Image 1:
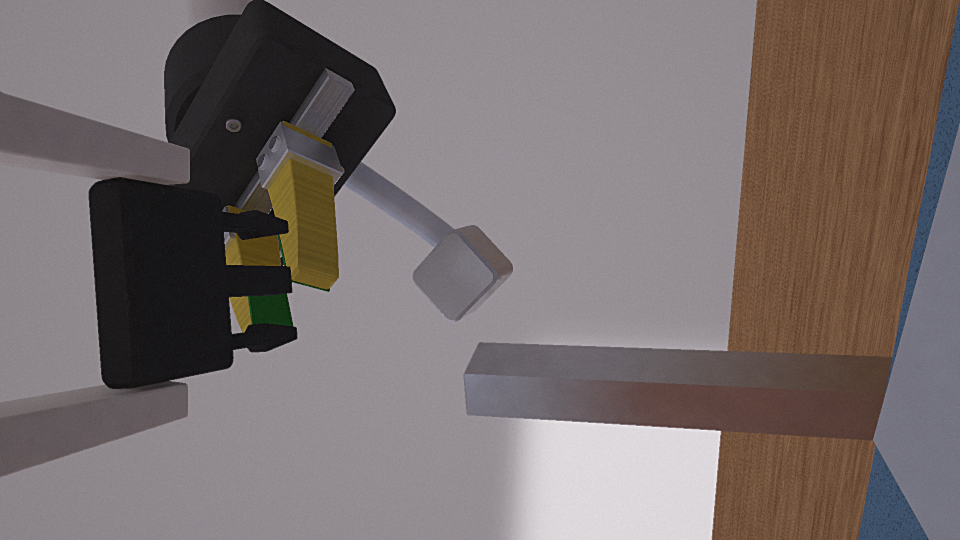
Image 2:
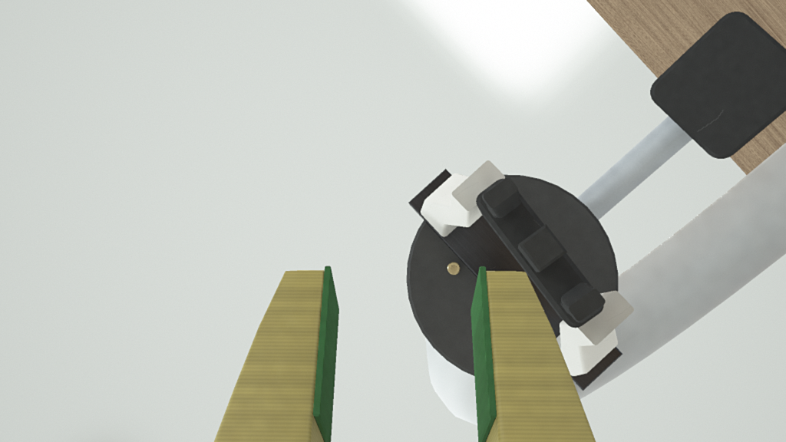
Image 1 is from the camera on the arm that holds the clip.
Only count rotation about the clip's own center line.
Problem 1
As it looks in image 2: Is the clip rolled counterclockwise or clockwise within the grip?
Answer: clockwise

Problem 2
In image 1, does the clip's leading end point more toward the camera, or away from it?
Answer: away

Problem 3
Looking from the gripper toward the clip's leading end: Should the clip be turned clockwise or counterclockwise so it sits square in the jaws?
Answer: clockwise
